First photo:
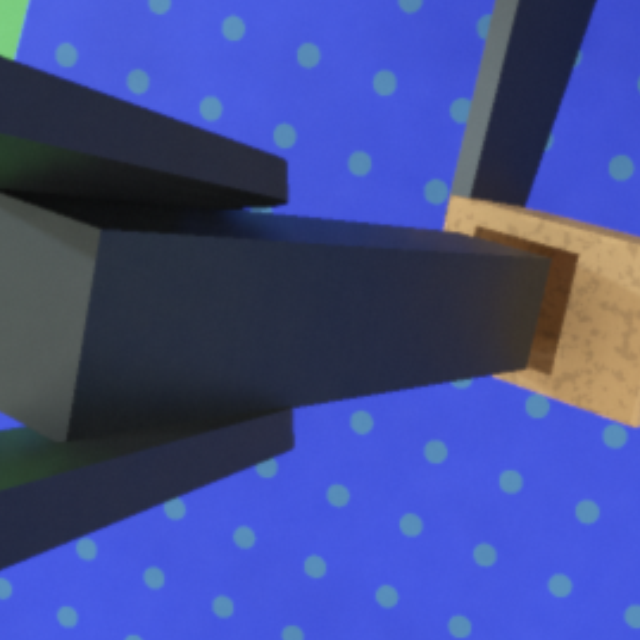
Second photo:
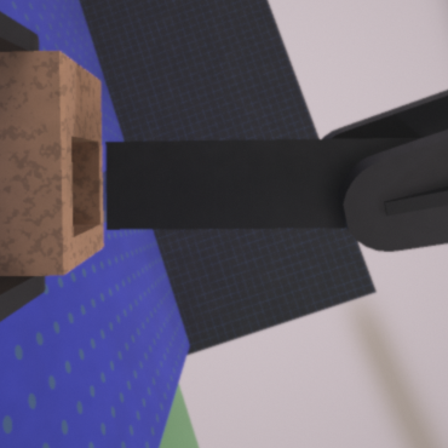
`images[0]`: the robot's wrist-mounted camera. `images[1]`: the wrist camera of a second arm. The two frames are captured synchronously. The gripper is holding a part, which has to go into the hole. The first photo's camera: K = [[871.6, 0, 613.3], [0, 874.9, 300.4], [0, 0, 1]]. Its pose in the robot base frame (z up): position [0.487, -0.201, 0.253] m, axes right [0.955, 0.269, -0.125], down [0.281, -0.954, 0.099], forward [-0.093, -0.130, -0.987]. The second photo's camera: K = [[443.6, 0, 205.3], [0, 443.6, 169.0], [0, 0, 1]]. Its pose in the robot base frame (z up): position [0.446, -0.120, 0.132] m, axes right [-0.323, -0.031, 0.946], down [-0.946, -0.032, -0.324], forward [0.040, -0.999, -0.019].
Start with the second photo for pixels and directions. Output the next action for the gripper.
It's lined up and straight, so push it straight in.
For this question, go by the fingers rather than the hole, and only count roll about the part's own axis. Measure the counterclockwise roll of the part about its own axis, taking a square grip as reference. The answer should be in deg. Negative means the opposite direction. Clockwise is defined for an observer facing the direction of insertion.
-16
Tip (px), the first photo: [491, 299]
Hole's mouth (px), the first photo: [512, 298]
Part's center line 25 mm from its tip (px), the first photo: [397, 301]
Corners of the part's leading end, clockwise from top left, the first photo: [458, 231], [551, 258], [526, 370], [435, 338]
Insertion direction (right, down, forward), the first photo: [0.41, -0.01, 0.91]
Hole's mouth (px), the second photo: [87, 184]
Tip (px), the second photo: [116, 184]
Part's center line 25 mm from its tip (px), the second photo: [220, 182]
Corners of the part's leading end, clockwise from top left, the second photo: [105, 141], [123, 145], [124, 219], [106, 229]
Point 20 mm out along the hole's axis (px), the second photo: [170, 183]
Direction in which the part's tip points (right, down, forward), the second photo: [-1.00, 0.01, 0.02]
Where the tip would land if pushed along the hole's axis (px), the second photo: [87, 184]
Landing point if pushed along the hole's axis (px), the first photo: [512, 299]
